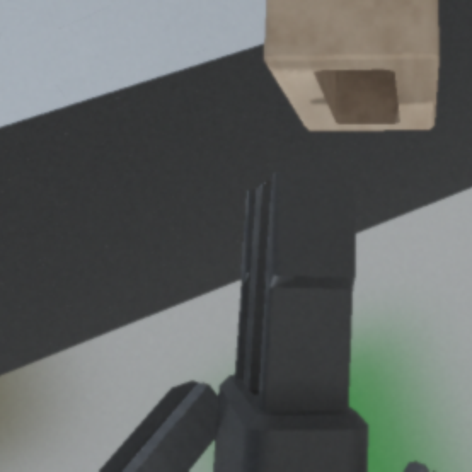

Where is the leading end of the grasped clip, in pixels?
(296, 184)
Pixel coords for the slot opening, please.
(361, 100)
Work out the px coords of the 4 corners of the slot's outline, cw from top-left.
(312, 70), (394, 69), (400, 124), (336, 124)
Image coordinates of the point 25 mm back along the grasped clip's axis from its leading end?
(282, 445)
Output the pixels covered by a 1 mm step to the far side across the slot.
1.8
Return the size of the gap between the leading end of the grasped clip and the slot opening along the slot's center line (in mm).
10.4 mm
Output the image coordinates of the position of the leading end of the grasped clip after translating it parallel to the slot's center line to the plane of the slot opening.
(299, 87)
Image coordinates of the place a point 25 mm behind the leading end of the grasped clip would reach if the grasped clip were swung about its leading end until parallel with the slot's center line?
(288, 447)
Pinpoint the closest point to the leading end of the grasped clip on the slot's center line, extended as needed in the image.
(361, 191)
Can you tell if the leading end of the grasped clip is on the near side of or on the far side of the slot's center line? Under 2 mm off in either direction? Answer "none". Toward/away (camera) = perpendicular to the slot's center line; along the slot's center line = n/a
Near side
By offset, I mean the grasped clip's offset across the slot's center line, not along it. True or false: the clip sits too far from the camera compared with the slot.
False
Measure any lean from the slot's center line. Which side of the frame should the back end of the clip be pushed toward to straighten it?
Right
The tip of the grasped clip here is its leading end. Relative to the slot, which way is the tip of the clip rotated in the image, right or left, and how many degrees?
Right, 1.6 degrees
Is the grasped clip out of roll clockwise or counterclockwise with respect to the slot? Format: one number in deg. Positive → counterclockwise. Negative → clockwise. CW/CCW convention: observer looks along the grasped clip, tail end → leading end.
-15.5
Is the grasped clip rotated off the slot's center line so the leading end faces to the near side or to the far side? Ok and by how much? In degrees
Near side, 2.6 deg
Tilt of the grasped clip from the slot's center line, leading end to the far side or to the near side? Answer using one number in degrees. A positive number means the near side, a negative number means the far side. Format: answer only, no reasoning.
2.6
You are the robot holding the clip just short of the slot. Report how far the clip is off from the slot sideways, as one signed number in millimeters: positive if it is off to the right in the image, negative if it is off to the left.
-7.1 mm
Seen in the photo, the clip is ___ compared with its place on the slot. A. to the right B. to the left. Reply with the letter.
B
